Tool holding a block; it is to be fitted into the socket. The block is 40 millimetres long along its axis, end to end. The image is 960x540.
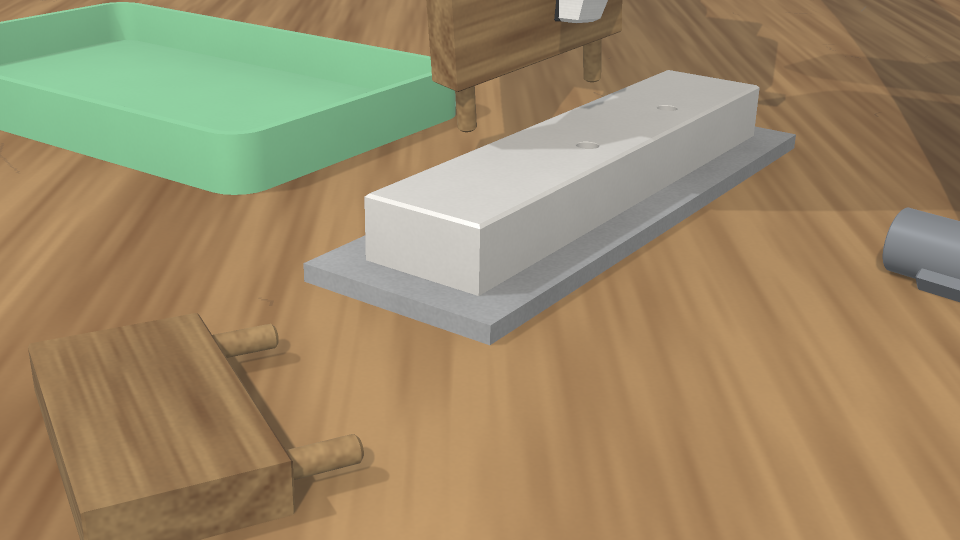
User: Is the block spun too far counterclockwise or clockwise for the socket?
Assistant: Clockwise
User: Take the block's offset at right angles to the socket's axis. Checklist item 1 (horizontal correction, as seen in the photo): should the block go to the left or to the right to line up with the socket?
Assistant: Right
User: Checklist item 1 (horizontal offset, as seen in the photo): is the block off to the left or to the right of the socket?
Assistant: Left
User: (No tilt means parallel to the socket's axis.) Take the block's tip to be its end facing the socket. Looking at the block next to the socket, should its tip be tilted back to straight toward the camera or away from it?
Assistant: Its tip should be tilted back toward the camera.
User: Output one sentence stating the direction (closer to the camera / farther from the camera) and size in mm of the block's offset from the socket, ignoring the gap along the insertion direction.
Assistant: The block is 4.5 mm closer to the camera.
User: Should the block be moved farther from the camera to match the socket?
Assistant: Yes
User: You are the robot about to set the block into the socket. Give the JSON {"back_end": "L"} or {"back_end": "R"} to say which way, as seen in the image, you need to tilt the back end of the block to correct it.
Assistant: {"back_end": "R"}
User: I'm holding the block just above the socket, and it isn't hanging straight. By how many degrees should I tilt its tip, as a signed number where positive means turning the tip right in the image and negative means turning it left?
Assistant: -3.2°
